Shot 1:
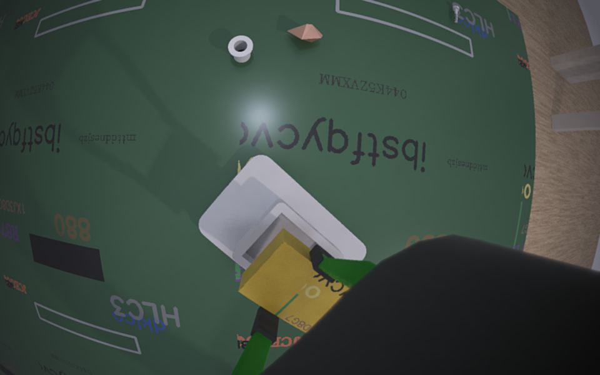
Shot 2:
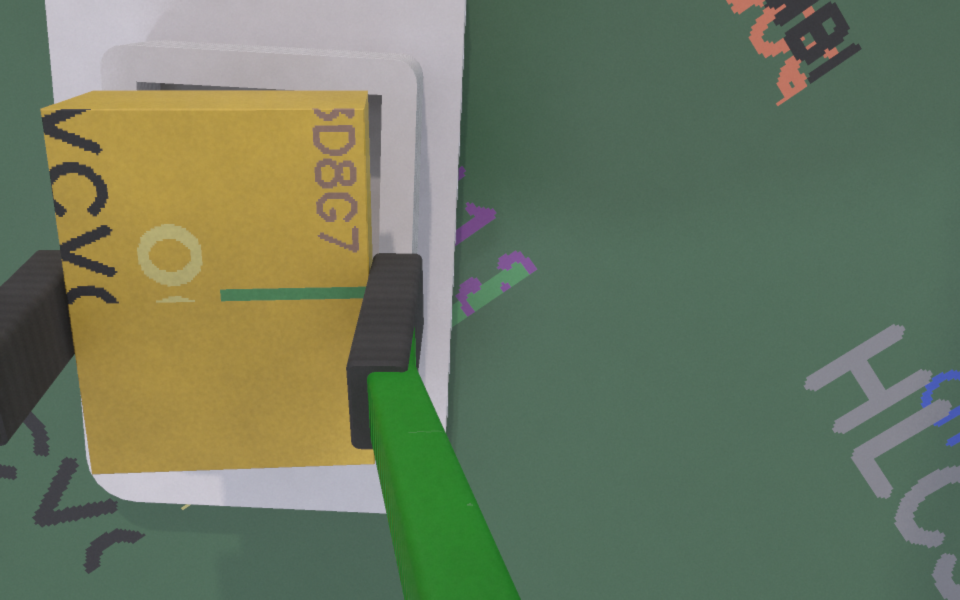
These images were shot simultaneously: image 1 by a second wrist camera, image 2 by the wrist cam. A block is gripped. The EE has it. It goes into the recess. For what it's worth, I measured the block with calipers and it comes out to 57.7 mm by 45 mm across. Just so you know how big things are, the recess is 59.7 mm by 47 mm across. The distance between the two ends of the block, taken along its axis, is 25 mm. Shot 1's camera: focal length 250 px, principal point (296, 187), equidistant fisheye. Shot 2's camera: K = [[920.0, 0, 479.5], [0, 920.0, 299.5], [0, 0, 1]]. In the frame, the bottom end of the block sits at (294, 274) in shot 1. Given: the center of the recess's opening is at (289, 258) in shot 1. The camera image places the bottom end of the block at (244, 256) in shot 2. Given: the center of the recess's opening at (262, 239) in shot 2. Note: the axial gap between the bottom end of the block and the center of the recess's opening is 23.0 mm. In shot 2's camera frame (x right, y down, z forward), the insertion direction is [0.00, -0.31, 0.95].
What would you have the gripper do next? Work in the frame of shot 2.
Swing the block's tail end 5° left, pivoting on its leading end. Roll it 2° clockwise, as seen from its tail end. Move the block 2.2 mm left and 2.8 mm down in the image. Then push it straight in.
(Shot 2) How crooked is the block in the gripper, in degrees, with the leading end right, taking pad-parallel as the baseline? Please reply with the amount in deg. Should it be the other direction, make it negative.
-5
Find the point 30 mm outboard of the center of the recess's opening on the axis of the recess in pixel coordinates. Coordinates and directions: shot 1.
(294, 274)
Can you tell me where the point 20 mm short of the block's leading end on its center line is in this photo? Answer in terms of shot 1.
(296, 289)
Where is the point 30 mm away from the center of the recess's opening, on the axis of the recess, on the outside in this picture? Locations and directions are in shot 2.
(223, 283)
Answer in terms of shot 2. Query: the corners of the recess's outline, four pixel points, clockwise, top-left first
(136, 81), (381, 94), (376, 381), (154, 370)
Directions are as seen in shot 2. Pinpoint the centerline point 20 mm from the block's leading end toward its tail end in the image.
(226, 291)
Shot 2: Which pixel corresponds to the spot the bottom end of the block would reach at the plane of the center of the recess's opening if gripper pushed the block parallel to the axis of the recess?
(272, 225)
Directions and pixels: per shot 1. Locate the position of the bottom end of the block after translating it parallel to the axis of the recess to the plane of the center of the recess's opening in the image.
(290, 262)
